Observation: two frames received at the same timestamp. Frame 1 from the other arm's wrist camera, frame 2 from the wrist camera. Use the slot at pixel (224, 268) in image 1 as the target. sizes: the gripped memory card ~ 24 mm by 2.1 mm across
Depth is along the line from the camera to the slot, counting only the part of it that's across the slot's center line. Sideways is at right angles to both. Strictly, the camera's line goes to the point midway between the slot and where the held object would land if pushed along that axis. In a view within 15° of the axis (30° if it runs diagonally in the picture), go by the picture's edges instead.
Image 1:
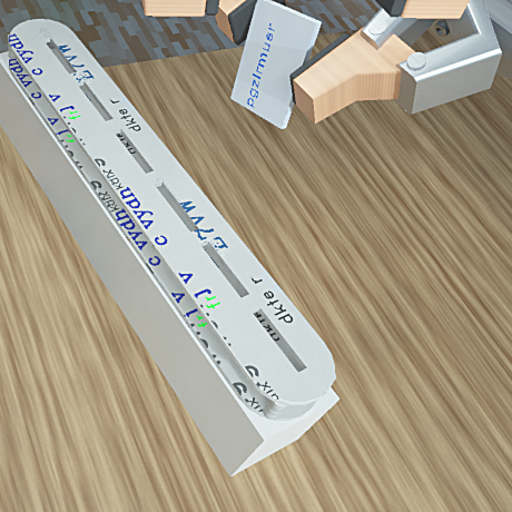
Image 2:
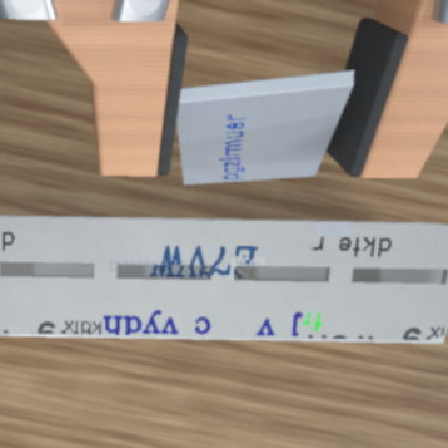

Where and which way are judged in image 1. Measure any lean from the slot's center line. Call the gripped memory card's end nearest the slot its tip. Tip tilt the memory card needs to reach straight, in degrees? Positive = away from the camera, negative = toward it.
+17°
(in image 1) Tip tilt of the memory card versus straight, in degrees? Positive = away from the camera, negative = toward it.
-17°
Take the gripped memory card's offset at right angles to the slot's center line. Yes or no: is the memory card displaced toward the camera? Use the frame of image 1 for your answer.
No
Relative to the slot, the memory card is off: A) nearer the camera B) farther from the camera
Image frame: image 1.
B
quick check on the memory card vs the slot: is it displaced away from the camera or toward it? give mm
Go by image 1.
away from the camera, 27.3 mm
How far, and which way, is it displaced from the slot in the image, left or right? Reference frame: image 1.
11.0 mm left
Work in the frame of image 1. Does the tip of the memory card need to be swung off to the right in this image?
No.
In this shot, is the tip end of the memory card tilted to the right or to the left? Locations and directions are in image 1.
It's tilted to the right.
